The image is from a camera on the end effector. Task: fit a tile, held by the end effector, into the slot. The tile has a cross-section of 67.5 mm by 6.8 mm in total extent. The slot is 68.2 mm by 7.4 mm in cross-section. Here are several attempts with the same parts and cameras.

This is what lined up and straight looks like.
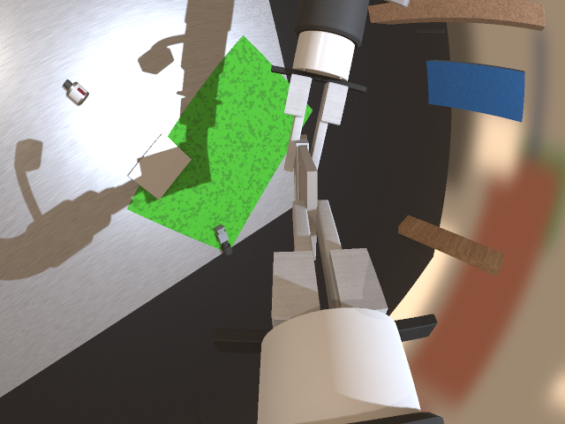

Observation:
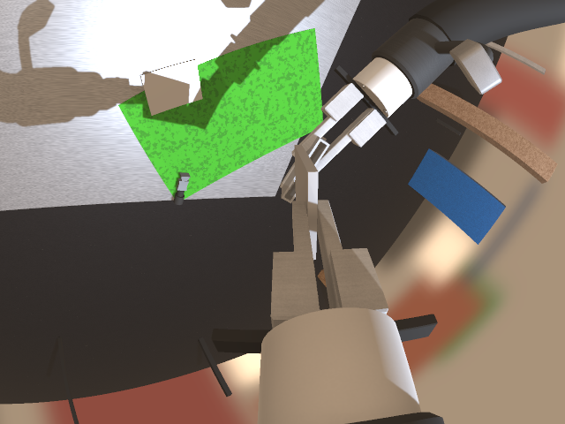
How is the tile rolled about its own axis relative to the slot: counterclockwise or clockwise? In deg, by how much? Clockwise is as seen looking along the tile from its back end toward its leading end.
counterclockwise, 33 deg
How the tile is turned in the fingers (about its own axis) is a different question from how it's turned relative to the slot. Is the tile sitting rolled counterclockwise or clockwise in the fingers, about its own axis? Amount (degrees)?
0 deg
